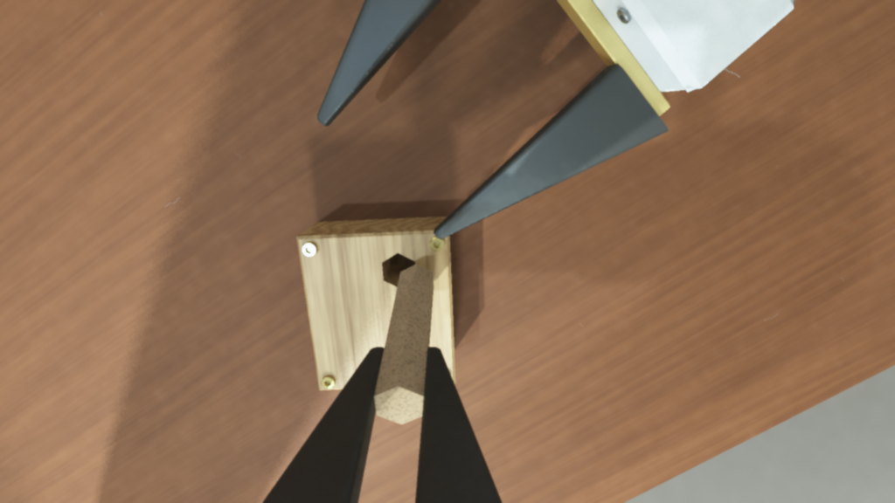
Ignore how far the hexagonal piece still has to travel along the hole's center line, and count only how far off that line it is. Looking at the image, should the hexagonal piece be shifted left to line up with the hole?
Yes
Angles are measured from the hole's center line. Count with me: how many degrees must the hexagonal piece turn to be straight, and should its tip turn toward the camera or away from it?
14 degrees, away from the camera.
